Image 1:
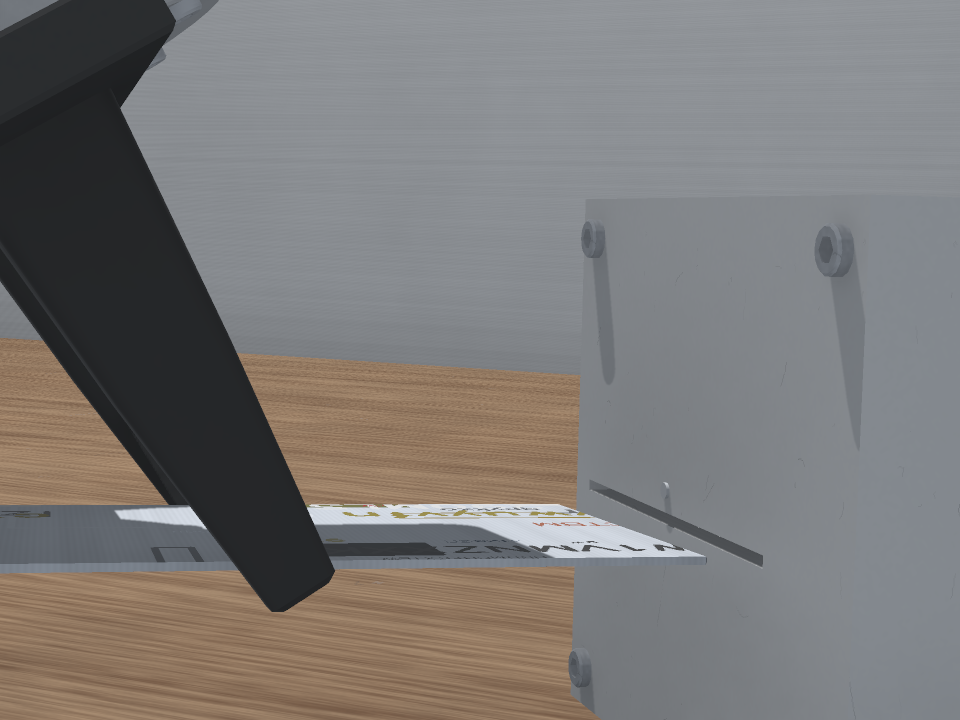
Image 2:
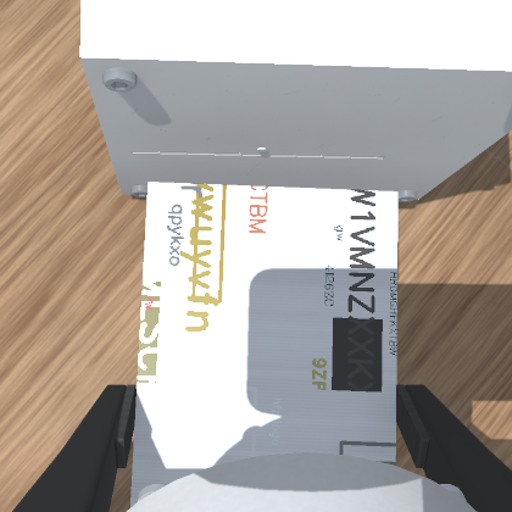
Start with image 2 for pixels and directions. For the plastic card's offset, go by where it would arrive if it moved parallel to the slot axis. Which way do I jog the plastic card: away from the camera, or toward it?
toward
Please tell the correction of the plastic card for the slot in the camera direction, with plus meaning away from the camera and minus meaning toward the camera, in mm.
-1.2 mm
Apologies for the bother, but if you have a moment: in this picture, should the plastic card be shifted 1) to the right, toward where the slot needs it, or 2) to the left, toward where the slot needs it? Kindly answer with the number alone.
2
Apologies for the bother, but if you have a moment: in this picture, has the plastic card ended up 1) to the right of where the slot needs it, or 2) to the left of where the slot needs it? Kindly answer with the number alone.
1
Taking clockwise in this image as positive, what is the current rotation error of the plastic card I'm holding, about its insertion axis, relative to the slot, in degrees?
-3.7°
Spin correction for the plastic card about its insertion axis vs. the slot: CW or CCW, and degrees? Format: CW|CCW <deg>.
CW 3.7
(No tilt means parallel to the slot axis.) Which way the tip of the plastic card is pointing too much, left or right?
It points too much to the right.
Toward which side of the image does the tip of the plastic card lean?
Right
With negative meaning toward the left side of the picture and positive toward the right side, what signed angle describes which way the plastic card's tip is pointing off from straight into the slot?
+2.2°
